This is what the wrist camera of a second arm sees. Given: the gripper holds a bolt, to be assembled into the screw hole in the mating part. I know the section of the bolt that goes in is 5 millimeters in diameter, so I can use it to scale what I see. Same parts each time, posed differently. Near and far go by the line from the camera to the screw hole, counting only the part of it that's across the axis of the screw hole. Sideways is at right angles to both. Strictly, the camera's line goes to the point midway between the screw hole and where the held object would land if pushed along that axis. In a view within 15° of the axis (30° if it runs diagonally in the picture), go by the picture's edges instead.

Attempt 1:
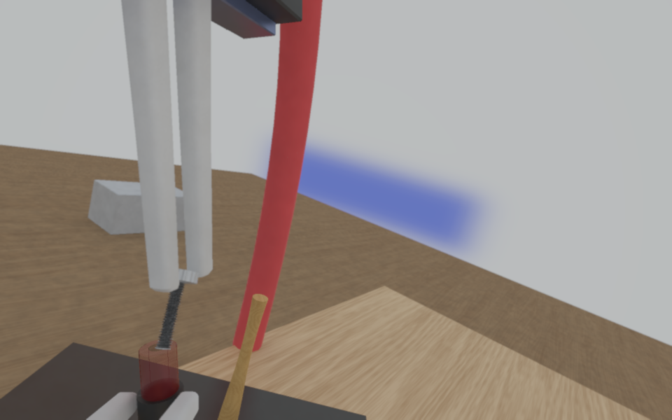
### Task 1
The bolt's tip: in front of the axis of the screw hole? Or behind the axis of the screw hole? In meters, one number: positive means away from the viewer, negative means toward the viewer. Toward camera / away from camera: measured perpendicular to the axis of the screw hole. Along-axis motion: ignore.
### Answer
-0.0094
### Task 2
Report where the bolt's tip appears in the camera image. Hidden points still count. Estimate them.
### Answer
[162, 349]
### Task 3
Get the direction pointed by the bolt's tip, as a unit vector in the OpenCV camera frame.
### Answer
[-0.10, 0.94, -0.32]

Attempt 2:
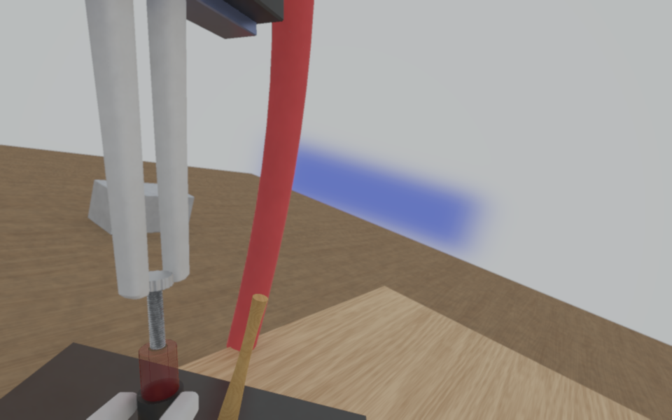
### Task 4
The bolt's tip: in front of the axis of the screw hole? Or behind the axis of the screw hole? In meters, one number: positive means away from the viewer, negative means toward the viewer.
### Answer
0.0000
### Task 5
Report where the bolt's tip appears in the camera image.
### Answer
[157, 346]
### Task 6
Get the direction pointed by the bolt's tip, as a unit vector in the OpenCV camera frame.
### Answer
[-0.01, 0.99, 0.14]

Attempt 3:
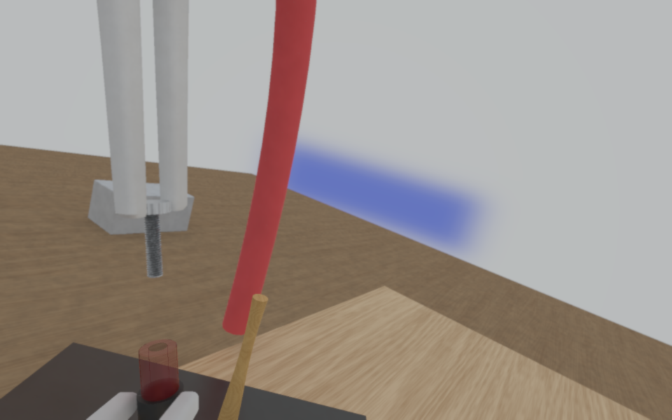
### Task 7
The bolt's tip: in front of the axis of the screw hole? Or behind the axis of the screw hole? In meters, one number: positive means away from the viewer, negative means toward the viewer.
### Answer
0.0013
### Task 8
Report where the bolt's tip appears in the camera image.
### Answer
[155, 275]
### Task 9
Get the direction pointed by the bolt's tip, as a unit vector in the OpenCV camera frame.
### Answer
[-0.01, 0.99, 0.14]

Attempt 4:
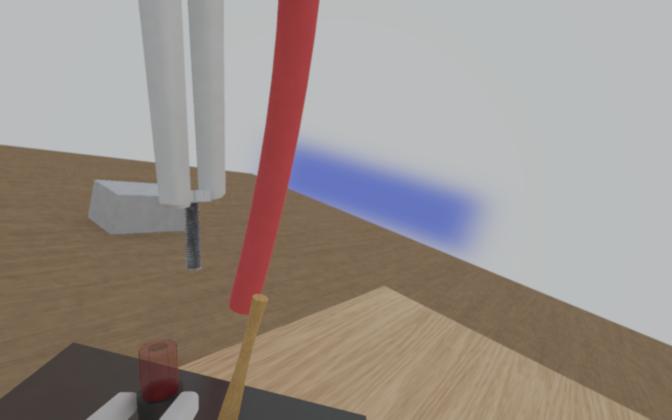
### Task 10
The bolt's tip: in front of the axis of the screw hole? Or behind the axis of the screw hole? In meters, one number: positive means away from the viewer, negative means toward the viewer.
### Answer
-0.0105
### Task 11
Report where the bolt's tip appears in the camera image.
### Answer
[193, 269]
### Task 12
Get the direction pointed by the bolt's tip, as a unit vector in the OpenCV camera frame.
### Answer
[0.01, 1.00, 0.05]
